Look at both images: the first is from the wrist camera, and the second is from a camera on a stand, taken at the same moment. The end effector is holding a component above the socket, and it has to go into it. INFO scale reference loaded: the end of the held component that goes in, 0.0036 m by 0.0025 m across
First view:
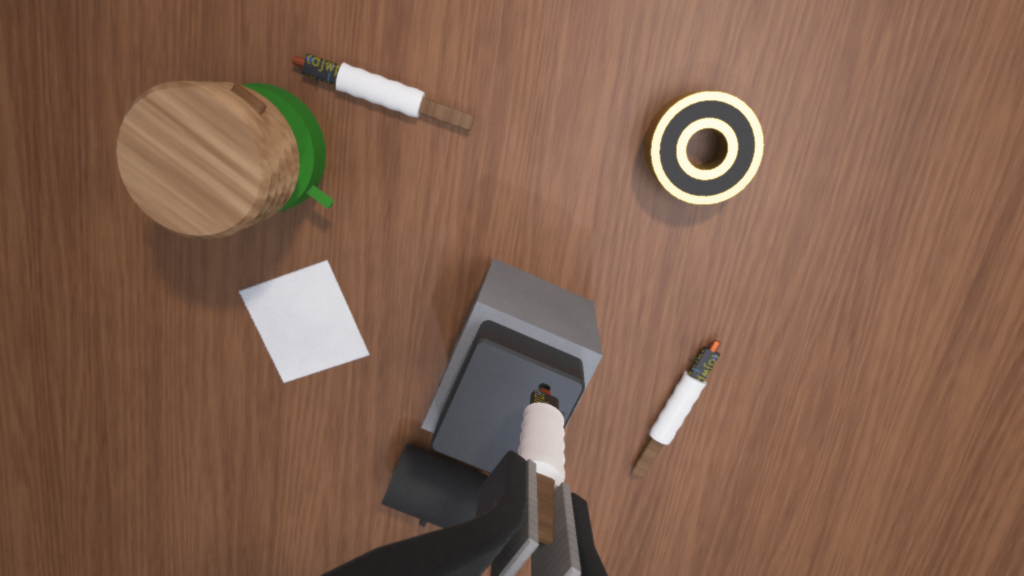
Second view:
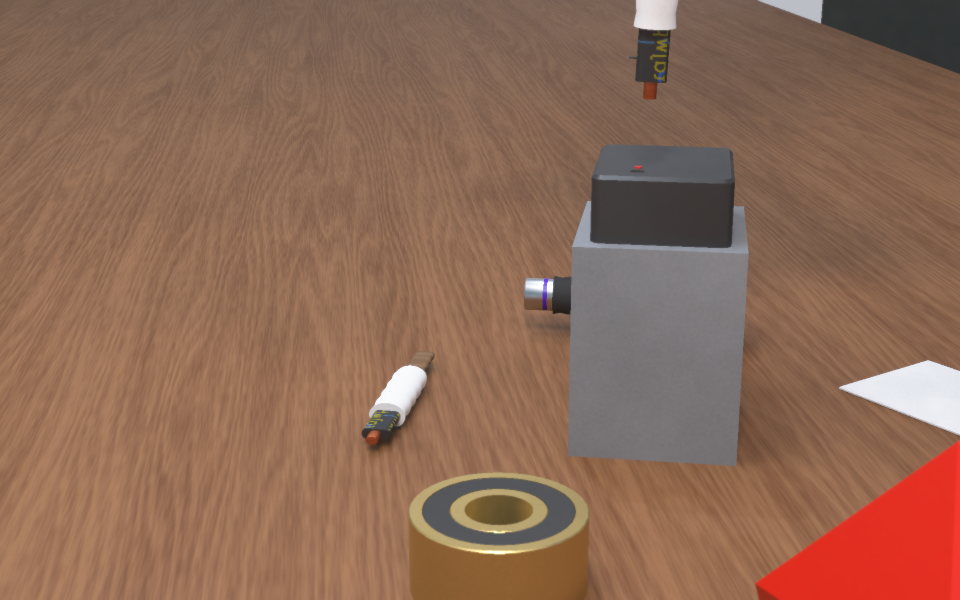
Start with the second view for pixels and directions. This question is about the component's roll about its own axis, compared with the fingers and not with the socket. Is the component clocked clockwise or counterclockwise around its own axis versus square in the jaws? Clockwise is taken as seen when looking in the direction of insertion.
counterclockwise

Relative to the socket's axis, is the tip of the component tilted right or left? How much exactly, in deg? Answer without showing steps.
2° left

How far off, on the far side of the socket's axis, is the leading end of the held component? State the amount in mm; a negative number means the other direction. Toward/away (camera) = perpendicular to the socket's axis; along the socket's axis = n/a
-7.9

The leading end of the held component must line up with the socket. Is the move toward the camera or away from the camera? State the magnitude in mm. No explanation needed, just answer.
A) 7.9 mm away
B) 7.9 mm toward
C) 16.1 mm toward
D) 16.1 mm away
A

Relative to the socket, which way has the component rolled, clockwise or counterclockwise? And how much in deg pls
2° counterclockwise

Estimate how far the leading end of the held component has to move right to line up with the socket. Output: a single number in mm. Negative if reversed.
-2.6

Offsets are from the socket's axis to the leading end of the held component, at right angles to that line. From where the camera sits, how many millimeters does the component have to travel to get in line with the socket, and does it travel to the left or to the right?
2.6 mm, to the left

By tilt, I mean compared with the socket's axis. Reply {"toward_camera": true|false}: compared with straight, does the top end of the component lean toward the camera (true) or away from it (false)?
{"toward_camera": true}

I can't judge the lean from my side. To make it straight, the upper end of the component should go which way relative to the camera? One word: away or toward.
away

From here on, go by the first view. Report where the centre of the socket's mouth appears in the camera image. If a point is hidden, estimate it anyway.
(544, 387)

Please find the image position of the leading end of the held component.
(545, 393)

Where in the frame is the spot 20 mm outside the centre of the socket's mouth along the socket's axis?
(543, 417)

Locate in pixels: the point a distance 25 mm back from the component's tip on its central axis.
(543, 427)

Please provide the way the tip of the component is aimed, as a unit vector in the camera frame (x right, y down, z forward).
[0.05, -0.20, 0.98]

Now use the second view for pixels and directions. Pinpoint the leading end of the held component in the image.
(649, 98)

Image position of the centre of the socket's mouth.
(637, 171)

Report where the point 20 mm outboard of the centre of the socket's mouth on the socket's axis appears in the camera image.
(639, 98)

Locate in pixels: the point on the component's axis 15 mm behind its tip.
(653, 42)

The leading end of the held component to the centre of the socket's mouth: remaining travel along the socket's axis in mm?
21.4 mm

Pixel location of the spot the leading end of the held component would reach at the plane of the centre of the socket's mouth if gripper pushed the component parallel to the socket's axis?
(646, 177)

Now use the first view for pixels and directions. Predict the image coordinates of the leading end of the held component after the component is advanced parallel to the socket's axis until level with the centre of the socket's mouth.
(546, 364)

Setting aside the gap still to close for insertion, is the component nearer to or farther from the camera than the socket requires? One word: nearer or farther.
nearer

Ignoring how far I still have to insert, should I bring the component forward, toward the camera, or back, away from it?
I should bring it back.
